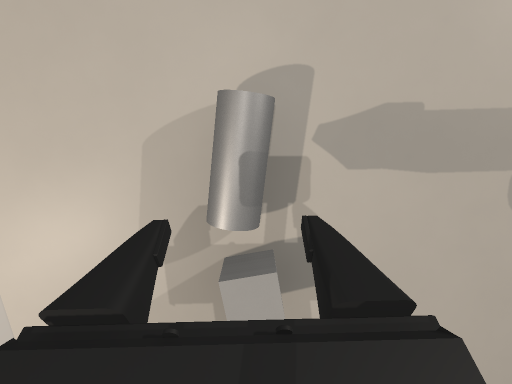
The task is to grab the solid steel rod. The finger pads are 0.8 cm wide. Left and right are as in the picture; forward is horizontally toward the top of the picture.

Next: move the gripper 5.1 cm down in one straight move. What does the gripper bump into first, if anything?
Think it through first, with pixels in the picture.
Path of the gripper's tip: [235, 223] to [240, 199]
Height above the table: 8.2 cm to 3.1 cm
Nothing is in the way.
Answer: Nothing
